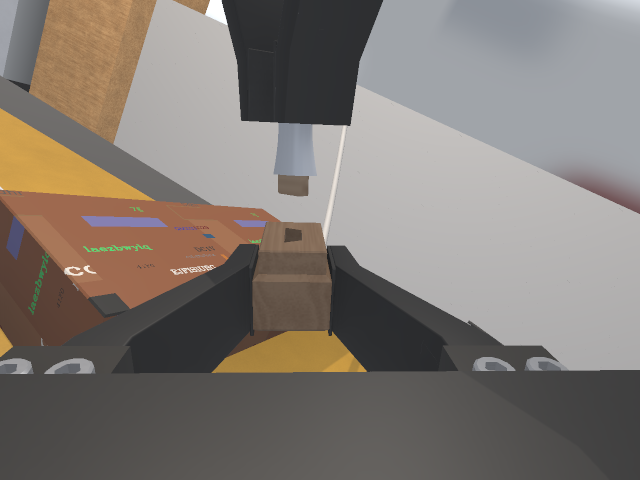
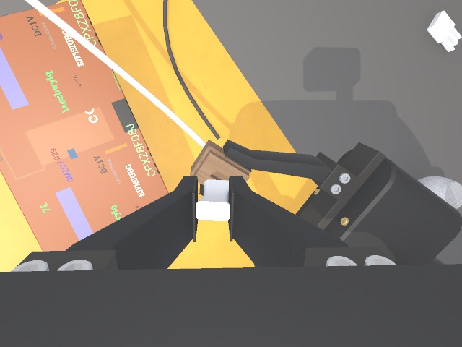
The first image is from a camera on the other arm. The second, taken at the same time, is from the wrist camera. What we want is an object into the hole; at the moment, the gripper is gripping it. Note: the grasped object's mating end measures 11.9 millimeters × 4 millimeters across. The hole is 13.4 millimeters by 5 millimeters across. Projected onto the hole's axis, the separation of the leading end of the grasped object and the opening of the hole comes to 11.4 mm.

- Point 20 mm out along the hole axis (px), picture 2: (223, 193)
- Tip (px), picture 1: (294, 194)
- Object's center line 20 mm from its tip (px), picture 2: (215, 198)
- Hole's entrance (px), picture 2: (221, 178)
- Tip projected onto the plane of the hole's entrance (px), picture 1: (293, 232)
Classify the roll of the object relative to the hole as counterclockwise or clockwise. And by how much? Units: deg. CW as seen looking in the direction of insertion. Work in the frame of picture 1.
32° counterclockwise
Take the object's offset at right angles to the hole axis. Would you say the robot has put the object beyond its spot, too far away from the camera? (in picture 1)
Yes
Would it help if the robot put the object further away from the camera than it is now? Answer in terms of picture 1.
No
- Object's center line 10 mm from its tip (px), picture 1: (294, 159)
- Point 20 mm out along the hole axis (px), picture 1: (294, 165)
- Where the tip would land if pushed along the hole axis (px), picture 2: (218, 176)
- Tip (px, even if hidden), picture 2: (219, 184)
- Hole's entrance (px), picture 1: (293, 234)
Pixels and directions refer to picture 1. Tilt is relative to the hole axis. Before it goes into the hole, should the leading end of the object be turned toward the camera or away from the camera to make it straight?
away
